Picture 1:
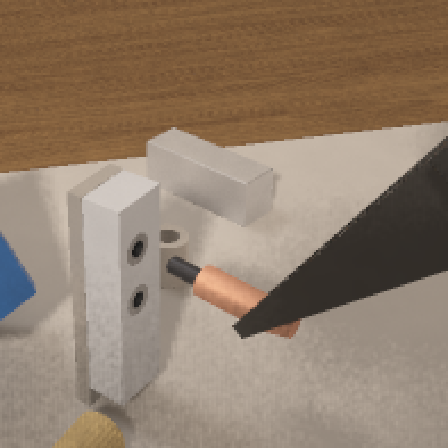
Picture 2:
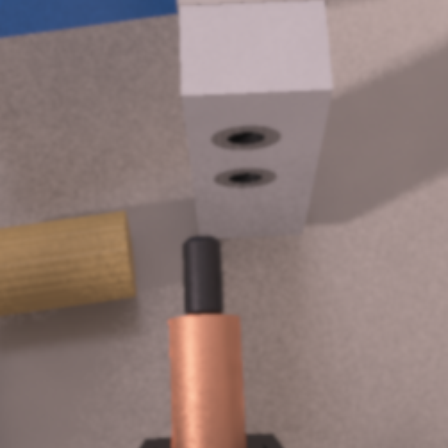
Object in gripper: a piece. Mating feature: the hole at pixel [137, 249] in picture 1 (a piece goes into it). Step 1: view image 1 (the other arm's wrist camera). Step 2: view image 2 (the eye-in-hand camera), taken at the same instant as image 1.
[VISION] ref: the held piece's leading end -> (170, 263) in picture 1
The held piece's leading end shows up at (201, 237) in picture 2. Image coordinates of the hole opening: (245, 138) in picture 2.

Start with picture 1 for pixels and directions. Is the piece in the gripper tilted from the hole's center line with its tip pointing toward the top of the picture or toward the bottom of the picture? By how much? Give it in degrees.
4° up
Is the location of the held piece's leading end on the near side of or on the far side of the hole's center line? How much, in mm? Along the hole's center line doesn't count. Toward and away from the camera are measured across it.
9.5 mm to the near side
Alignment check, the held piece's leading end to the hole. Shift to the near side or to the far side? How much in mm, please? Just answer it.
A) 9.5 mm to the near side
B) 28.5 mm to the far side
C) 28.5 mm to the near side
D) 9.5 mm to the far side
D
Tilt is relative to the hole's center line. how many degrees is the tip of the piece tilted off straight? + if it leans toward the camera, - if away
+4°
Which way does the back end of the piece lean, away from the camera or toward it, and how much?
Away from the camera, 4 degrees.
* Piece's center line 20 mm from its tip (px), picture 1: (230, 294)
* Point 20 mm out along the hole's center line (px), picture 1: (192, 273)
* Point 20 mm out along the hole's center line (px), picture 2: (252, 268)
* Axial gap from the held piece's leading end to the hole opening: 16.9 mm
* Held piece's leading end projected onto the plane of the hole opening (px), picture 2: (197, 125)
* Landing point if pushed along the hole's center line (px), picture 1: (123, 242)
